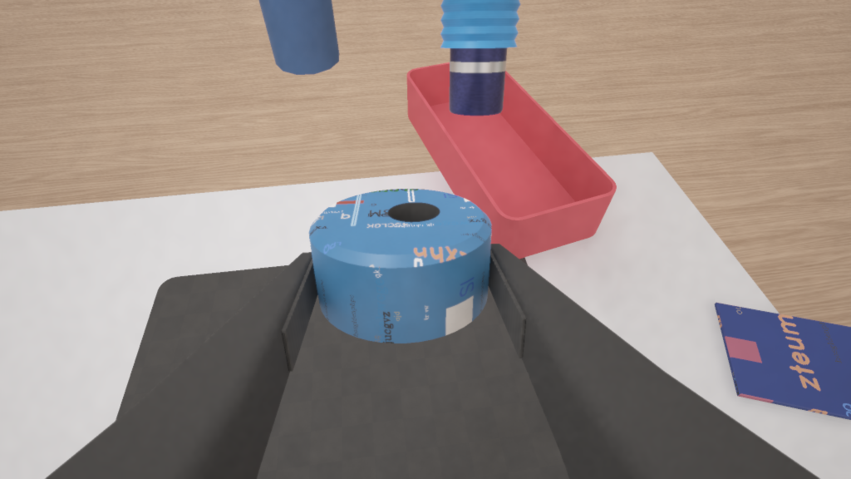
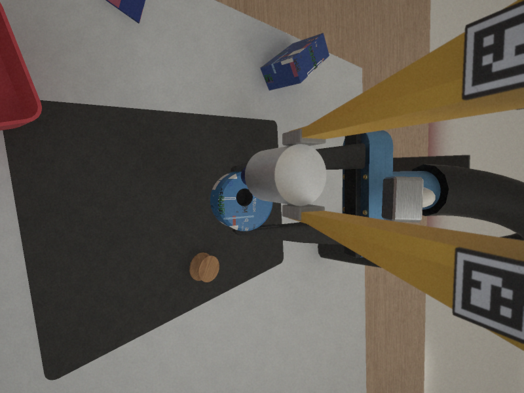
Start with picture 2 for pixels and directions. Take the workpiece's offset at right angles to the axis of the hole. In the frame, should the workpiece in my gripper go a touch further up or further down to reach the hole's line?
down

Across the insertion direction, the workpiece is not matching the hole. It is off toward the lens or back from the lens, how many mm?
Toward the lens, 8 mm.

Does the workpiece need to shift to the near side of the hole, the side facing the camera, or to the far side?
far
